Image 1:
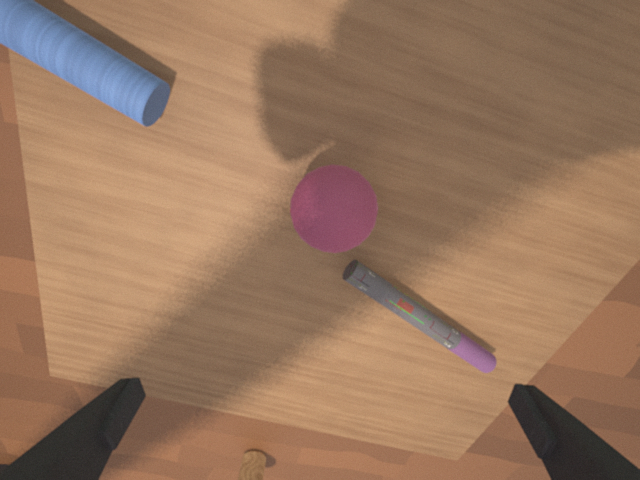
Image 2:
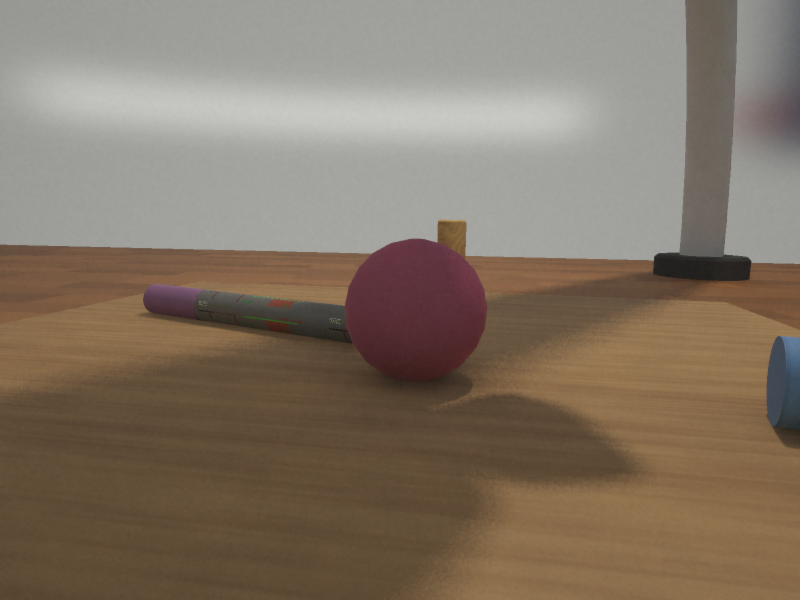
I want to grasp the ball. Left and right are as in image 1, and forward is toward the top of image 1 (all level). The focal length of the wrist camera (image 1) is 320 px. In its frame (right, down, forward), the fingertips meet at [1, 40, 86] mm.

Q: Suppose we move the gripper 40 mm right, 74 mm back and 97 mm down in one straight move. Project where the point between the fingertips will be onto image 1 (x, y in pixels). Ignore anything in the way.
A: [387, 335]

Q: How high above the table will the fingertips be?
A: 34 mm

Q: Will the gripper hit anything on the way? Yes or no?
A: No

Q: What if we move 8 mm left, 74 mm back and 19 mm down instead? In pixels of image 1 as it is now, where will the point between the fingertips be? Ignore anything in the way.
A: [305, 465]

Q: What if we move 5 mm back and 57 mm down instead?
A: [325, 281]

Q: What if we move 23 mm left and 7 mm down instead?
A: [245, 365]

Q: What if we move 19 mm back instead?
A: [324, 431]
